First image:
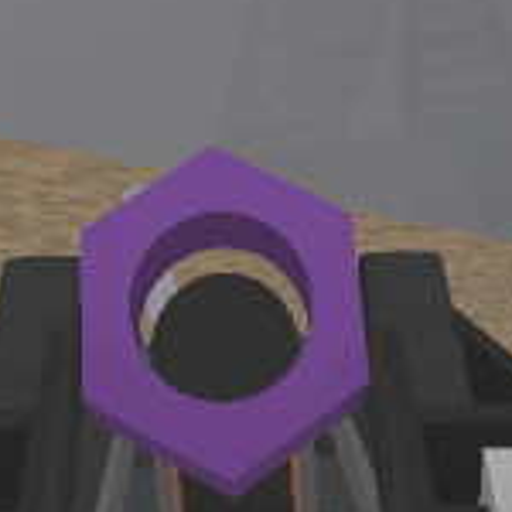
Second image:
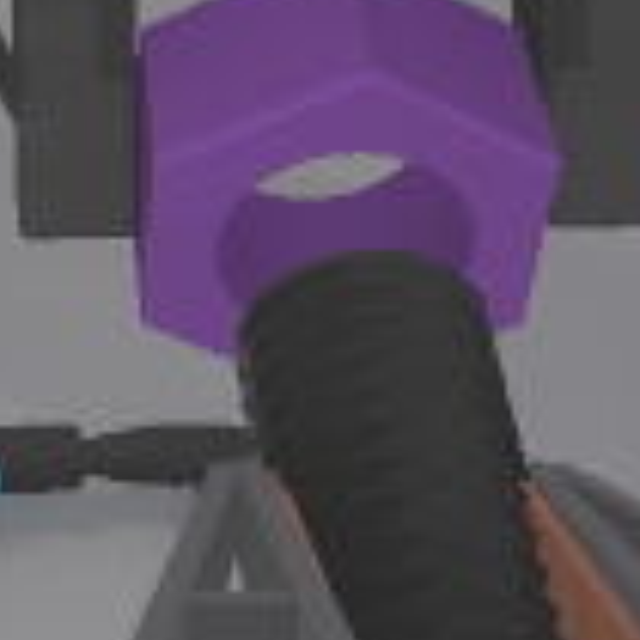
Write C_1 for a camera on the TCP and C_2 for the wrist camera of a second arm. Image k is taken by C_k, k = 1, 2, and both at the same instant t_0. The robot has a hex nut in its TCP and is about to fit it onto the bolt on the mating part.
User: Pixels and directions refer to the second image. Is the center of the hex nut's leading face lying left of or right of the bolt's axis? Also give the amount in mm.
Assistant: Right, 0.1 mm
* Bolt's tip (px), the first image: [224, 347]
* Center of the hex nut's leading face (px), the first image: [223, 334]
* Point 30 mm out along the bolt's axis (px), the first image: [217, 278]
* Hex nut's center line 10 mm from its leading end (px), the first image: [221, 312]
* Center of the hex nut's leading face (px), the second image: [344, 249]
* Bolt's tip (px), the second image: [359, 331]
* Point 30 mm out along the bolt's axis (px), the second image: [300, 28]
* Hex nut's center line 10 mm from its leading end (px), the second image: [325, 145]
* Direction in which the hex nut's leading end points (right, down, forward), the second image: [0.00, 0.64, -0.77]
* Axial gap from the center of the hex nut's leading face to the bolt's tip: 7.1 mm
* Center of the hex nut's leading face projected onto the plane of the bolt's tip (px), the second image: [360, 329]
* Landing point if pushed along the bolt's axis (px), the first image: [225, 348]
